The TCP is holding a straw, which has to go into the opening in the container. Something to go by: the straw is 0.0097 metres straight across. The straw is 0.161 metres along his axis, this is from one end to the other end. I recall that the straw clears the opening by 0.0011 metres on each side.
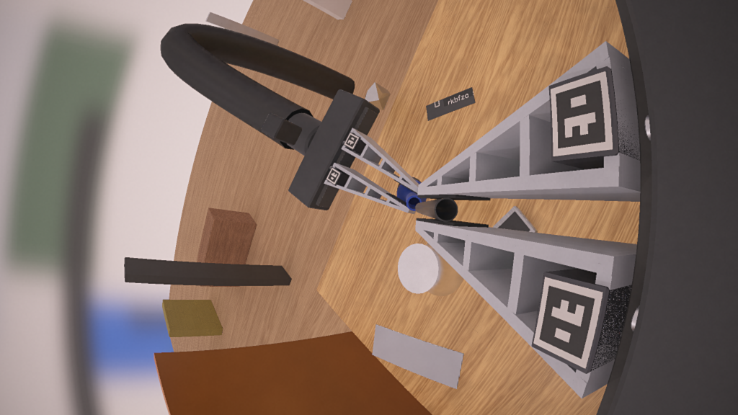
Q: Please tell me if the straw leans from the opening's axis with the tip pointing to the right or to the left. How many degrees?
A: 0 degrees

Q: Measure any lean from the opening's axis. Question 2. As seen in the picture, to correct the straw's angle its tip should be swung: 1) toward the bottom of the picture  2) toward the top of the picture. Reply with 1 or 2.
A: 2
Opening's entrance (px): x=414, y=203
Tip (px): x=420, y=208
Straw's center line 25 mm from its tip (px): x=422, y=208
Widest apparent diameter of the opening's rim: 12 px
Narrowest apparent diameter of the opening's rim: 12 px
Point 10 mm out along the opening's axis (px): x=414, y=204
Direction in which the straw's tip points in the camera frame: [0.10, 0.00, 1.00]
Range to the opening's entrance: 31.5 cm
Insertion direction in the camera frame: [0.10, -0.16, 0.98]
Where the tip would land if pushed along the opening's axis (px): x=419, y=203
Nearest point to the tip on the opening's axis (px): x=415, y=207
